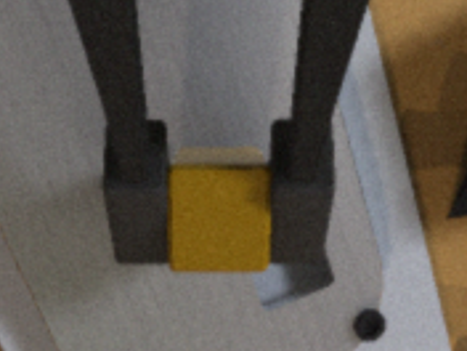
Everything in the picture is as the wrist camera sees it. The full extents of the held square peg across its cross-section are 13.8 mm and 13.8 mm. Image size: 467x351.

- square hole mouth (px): (288, 261)
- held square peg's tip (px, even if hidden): (218, 192)
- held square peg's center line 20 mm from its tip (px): (218, 208)
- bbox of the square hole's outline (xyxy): [239, 207, 336, 313]
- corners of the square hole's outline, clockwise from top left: (239, 239), (313, 207), (336, 283), (264, 313)
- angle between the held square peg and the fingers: 45.8°
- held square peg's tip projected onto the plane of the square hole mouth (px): (214, 187)

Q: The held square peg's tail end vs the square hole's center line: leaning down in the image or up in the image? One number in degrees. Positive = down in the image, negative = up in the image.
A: -1.0

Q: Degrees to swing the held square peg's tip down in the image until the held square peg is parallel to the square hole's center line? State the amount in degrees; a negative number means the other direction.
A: -1.0

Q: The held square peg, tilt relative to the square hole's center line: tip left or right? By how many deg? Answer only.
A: right, 7.4°

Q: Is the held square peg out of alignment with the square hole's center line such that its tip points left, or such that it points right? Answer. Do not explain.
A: right

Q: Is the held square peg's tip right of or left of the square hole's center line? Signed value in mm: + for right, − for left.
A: -13.6

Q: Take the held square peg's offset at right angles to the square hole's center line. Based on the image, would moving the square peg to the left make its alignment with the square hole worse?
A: Yes

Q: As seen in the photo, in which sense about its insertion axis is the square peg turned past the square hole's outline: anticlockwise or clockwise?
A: clockwise

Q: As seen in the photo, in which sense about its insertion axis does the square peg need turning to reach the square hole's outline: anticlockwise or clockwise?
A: anticlockwise

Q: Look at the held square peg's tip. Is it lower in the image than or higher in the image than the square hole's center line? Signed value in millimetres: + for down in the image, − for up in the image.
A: -12.5
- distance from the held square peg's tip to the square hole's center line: 18.5 mm
